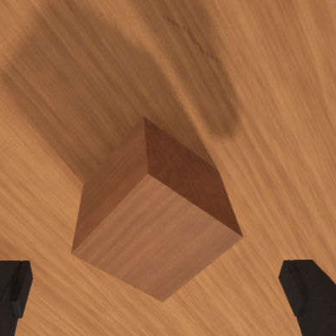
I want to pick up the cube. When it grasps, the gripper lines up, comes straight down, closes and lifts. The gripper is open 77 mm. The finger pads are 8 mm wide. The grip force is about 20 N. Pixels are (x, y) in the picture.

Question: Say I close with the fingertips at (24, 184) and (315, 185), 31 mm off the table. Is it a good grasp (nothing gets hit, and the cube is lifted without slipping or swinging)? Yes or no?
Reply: No
